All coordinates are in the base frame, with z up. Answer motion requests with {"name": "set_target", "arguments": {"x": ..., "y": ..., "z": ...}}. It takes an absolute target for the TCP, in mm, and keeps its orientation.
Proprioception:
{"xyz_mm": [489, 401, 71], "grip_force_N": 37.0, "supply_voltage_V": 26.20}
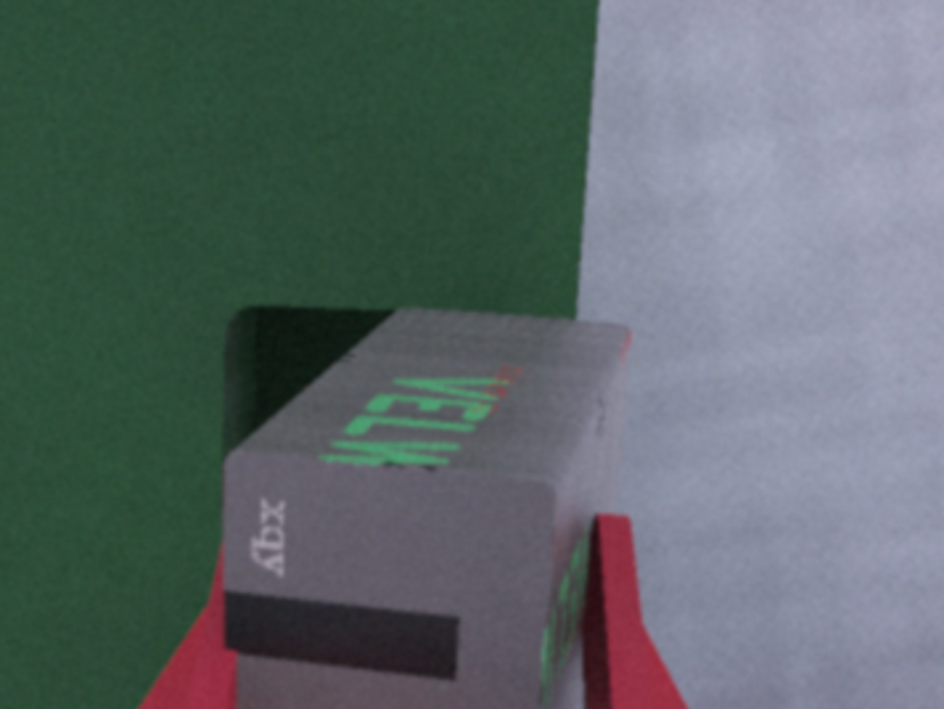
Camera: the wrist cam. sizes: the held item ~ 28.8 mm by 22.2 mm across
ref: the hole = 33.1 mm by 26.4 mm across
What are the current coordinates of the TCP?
[489, 401, 71]
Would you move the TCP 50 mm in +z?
{"name": "set_target", "arguments": {"x": 489, "y": 401, "z": 121}}
